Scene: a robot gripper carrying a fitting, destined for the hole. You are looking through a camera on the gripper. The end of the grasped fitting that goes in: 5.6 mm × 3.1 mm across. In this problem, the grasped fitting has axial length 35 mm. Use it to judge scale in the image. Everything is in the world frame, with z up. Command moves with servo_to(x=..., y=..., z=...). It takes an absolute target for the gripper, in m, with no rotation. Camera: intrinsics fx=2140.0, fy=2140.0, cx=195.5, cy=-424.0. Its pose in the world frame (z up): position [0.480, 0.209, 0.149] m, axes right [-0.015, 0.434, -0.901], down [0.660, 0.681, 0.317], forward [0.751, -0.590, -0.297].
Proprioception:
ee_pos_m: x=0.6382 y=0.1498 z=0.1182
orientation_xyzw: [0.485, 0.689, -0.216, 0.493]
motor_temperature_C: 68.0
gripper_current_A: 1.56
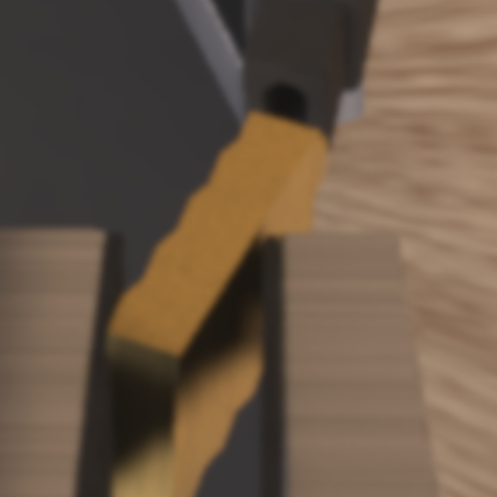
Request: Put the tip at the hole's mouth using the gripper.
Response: servo_to(x=0.6399, y=0.1446, z=0.1178)
